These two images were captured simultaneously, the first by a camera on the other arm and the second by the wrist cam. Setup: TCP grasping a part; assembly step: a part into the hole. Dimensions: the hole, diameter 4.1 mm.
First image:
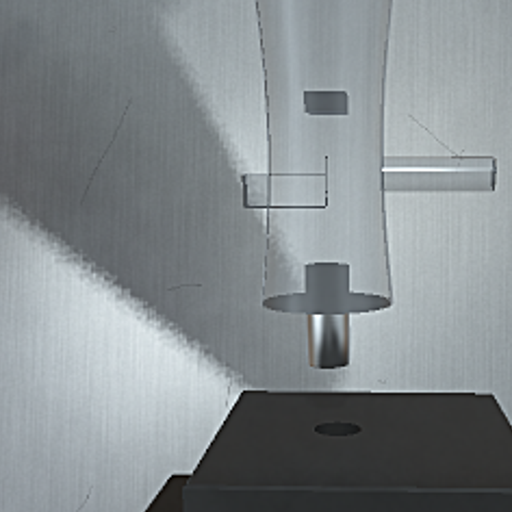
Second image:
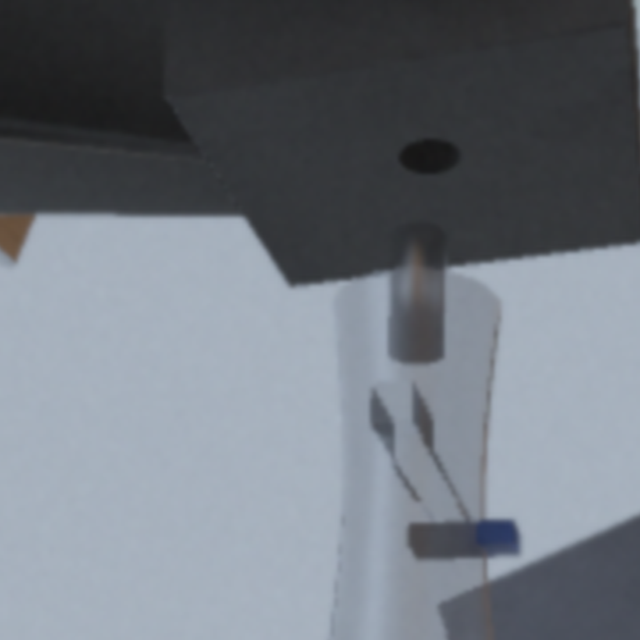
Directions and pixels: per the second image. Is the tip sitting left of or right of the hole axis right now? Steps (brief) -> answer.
Tip at (418, 235), hole at (429, 157)
Gap along the axis ≈ 5.9 mm
Pushed straight in, it lands at (416, 152)
Its miss has a component of 13.0 px left
Scale that way ≈ 15.23 px/mm
Offset = 13.0 / 15.23 = 0.9 mm
Answer: Left

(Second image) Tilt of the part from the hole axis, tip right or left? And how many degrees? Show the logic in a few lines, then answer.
Tip at (418, 235)
20 mm back along its center line: (412, 532)
If it were straight, that would be at (424, 532)
The difference has a component of 12.1 px left
At about 16.18 px/mm, that's 12.1 / 16.18 = 0.7 mm
Its rear end leans asin(0.7 / 20) = 2° that way, so its tip points right
Answer: Right, 2°

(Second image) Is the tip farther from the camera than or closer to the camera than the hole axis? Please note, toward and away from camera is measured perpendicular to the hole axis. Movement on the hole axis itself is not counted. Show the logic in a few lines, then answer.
The second image: tip at (418, 235), hole at (429, 157)
The first image: tip at (328, 363), hole at (337, 429)
Let g be the gap along the axis, d the offset away from the second image's camera, and s the offset to the right in the second image
s ≈ -0.9 mm
In the second image it looks 4.7 mm out along the axis: 0.85 g + 0.53 d = 4.7
In the first image it looks -0.8 mm across the axis (right is positive): 0.97 d + 0.23 s = -0.8
Solving: g = 5.9 mm, d = -0.6 mm
Answer: Closer
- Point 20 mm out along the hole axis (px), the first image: (338, 190)
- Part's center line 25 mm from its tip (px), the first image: (324, 40)
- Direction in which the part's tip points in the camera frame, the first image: [0.00, 0.96, 0.29]
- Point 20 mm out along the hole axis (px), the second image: (436, 444)
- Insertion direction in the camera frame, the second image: [-0.02, -0.98, 0.20]
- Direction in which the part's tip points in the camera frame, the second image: [0.02, -0.98, 0.19]
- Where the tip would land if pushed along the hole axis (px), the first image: (328, 431)

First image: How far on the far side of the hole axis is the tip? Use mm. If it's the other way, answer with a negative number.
-0.7

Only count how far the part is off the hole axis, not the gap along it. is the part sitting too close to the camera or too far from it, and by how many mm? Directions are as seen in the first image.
too close to the camera, 0.7 mm
